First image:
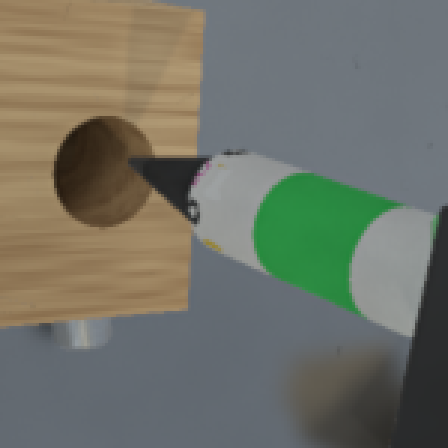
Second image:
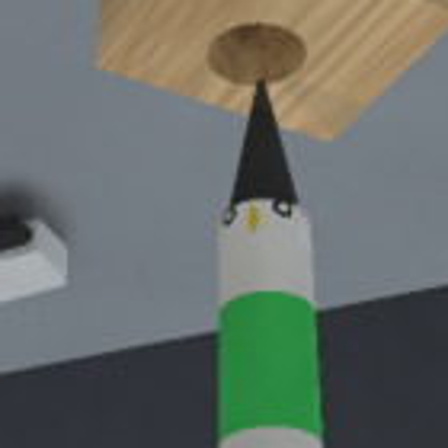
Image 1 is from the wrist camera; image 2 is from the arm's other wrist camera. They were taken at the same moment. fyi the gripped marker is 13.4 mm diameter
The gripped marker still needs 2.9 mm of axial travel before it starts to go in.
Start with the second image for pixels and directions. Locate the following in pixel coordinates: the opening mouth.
(256, 55)

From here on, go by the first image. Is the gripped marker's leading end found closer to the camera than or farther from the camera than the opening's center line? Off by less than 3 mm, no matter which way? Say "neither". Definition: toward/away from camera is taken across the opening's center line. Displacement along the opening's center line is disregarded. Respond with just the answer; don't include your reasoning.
neither

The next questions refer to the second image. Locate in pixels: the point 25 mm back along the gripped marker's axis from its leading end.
(264, 220)

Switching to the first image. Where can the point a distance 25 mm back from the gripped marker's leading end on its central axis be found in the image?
(231, 200)

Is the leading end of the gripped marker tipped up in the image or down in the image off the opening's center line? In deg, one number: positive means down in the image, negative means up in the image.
0

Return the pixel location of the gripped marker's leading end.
(132, 162)

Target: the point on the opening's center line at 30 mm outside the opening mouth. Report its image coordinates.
(219, 218)

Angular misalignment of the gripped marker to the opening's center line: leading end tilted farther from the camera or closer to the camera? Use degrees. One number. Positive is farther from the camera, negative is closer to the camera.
-1

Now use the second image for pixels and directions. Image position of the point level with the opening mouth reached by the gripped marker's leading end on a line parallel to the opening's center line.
(260, 67)

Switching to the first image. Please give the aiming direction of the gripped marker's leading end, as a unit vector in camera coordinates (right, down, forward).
[-0.68, -0.32, 0.66]

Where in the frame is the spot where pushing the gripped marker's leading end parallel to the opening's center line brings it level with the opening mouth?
(122, 158)

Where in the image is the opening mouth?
(106, 172)

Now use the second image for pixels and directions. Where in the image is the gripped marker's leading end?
(261, 82)

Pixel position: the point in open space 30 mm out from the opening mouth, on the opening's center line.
(265, 220)
